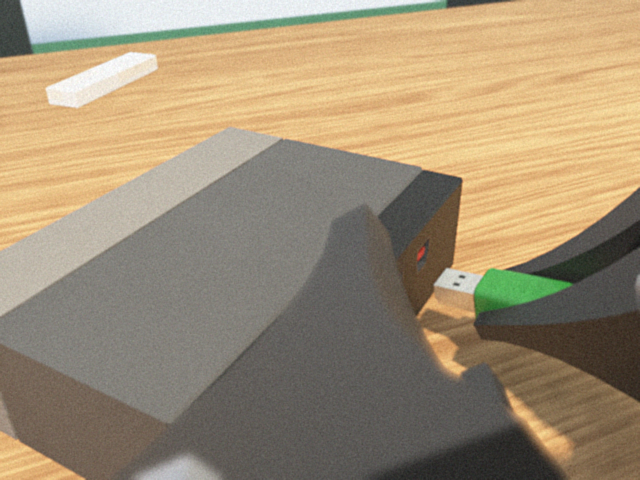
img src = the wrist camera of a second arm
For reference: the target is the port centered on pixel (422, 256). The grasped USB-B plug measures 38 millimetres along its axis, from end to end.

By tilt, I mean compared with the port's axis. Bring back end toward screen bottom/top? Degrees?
Toward screen bottom, 3°
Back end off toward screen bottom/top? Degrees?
Toward screen top, 3°
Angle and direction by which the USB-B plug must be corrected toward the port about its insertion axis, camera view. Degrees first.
6° clockwise
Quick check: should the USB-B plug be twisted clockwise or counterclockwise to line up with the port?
clockwise
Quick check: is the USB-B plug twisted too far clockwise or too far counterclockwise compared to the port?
counterclockwise
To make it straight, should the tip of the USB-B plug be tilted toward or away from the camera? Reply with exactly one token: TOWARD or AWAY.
TOWARD
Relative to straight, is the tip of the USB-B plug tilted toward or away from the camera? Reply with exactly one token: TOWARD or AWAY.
AWAY
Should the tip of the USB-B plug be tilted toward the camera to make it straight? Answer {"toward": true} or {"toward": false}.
{"toward": true}
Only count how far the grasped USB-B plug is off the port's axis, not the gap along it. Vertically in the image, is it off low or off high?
Low
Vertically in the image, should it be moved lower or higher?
Higher
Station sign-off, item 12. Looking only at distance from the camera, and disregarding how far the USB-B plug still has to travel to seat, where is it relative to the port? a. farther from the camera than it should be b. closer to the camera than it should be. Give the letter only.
b
